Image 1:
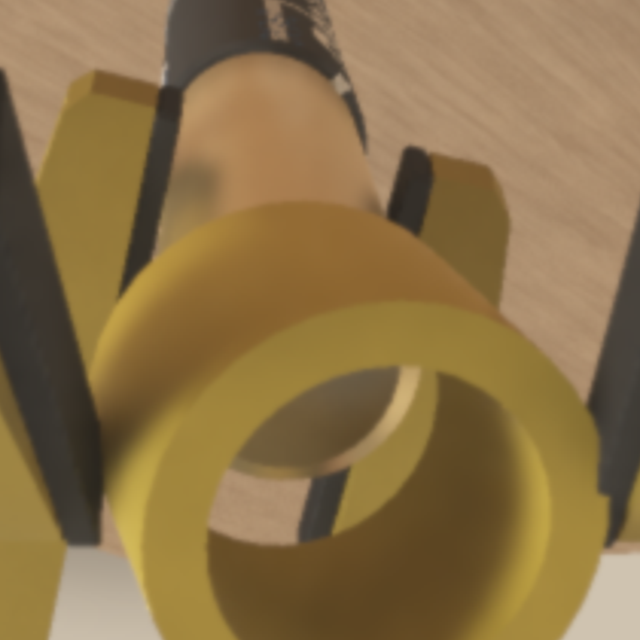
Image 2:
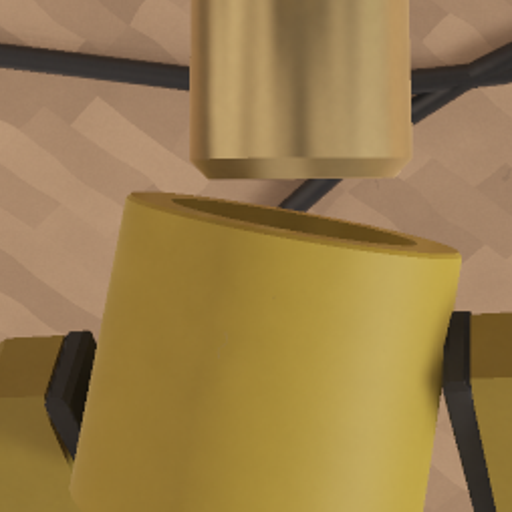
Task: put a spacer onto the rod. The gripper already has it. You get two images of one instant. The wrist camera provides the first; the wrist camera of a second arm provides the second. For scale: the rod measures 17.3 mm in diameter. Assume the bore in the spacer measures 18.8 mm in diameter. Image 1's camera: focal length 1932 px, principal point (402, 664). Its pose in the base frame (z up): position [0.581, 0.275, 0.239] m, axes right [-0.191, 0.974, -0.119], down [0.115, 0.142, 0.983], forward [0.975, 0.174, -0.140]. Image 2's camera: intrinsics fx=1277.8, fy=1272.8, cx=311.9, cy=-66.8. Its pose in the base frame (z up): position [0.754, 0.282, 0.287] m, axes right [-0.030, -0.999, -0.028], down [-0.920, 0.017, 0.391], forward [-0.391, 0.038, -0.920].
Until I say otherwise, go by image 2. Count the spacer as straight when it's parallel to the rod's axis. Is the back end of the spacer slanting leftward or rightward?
It slants leftward.

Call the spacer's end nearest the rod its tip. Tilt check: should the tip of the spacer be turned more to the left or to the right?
left

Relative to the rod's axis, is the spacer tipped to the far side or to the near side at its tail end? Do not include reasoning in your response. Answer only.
Far side

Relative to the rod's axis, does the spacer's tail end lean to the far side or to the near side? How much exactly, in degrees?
2° to the far side

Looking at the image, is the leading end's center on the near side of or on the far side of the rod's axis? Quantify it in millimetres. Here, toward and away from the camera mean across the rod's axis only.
1.7 mm to the near side

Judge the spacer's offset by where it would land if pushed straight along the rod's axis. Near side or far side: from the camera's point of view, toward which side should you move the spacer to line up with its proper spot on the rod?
Far side

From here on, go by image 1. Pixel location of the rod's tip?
(288, 361)

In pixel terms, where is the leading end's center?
(292, 405)

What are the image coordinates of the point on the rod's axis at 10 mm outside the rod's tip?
(294, 415)

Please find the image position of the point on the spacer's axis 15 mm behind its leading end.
(353, 495)

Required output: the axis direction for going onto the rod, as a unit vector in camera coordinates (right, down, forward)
[-0.09, -0.46, 0.89]

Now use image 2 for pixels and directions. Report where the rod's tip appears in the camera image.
(301, 178)

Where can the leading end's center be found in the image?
(294, 221)

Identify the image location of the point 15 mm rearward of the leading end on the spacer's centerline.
(258, 425)

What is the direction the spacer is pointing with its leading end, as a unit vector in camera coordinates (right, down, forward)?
[0.17, -0.97, 0.15]

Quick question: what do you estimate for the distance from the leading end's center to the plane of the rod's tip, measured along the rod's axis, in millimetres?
3.1

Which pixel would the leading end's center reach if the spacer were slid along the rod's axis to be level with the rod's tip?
(294, 178)

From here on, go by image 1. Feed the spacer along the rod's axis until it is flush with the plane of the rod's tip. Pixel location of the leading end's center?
(290, 388)
